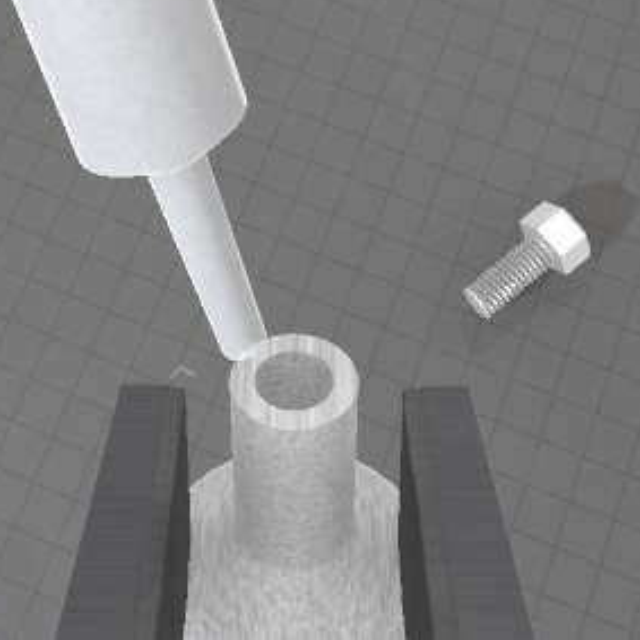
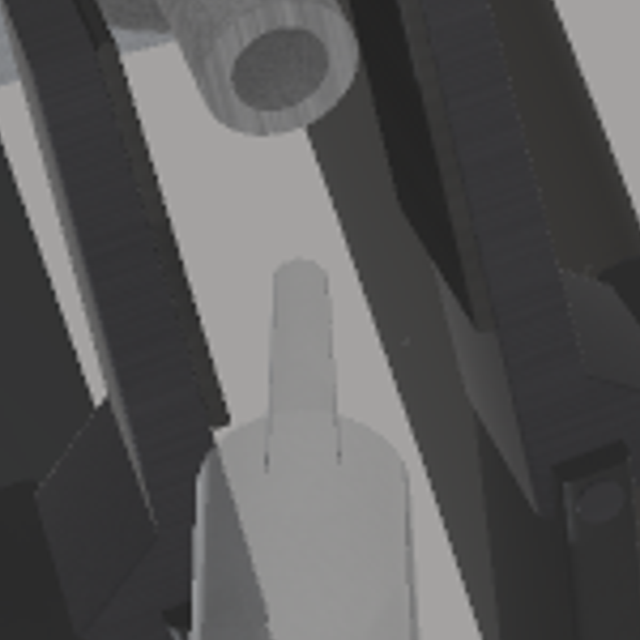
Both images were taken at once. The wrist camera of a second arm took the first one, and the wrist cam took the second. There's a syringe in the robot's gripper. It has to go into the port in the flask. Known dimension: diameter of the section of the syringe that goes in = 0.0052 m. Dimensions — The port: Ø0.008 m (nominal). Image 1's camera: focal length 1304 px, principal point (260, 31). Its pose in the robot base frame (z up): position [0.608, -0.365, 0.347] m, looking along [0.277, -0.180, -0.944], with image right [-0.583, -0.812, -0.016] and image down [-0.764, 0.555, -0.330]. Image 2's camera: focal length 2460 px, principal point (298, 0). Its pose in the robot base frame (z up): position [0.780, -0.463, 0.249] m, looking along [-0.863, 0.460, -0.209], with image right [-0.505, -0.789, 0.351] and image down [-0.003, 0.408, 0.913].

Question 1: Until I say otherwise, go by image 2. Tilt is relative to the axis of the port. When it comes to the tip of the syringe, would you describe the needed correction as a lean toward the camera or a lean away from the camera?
Toward

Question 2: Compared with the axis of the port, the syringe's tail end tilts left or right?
Left

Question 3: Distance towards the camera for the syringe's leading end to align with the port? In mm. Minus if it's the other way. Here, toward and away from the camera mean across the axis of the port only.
8

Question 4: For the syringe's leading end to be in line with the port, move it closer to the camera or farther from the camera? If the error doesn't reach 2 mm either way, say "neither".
Closer
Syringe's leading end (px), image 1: (244, 344)
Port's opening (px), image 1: (294, 380)
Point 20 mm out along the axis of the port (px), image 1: (293, 223)
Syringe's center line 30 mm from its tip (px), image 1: (133, 50)
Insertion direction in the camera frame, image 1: [0.01, 0.85, 0.52]
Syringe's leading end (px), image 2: (300, 280)
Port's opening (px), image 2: (280, 69)
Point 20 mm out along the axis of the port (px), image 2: (362, 230)
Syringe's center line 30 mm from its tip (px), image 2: (304, 568)
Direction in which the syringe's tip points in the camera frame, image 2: [-0.01, -0.53, 0.85]
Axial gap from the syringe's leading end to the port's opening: 14 mm
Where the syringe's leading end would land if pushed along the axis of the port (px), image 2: (249, 170)
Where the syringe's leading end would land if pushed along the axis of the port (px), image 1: (247, 450)
